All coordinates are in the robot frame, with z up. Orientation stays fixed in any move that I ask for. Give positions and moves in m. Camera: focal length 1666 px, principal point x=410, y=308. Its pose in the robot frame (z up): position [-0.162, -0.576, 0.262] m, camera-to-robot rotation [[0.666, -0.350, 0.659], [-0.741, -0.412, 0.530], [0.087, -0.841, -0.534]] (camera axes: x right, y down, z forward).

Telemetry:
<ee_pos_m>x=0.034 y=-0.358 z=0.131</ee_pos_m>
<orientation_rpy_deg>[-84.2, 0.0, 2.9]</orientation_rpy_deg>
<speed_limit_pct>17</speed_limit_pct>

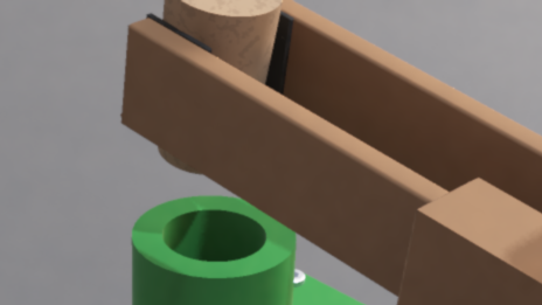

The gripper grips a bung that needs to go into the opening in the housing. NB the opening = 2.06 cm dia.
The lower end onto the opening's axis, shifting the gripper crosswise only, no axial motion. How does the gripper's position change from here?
x=0.000 y=-0.004 z=0.000
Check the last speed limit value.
17%
